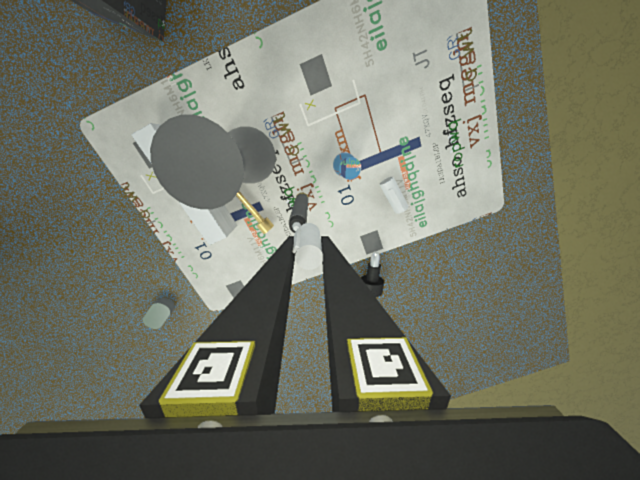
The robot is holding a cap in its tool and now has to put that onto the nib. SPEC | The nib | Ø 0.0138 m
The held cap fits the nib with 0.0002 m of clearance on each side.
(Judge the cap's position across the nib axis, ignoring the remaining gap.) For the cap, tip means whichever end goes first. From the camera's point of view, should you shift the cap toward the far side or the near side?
The near side
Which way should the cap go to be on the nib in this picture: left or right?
left
